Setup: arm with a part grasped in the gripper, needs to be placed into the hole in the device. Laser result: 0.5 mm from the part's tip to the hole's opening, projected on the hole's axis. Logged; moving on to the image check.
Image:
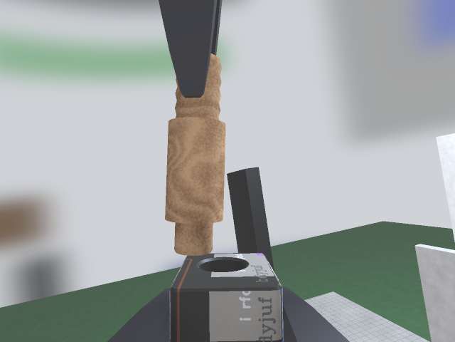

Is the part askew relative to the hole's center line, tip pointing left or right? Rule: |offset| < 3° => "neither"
neither
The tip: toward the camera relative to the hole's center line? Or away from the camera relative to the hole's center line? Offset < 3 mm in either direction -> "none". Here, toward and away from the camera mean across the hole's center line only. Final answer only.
away
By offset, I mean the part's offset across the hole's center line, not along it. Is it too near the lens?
No
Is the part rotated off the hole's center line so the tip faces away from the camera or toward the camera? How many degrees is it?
away, 1.0°
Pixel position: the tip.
(193, 250)
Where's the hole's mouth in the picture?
(222, 263)
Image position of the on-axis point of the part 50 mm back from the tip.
(196, 138)
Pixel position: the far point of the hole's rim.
(221, 257)
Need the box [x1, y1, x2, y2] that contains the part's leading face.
[175, 246, 211, 255]
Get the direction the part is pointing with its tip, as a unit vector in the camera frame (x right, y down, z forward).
[-0.03, 1.00, -0.03]
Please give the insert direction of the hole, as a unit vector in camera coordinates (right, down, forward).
[0.01, 1.00, -0.05]
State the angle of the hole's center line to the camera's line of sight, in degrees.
74.2°
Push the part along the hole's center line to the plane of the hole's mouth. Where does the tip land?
(193, 251)
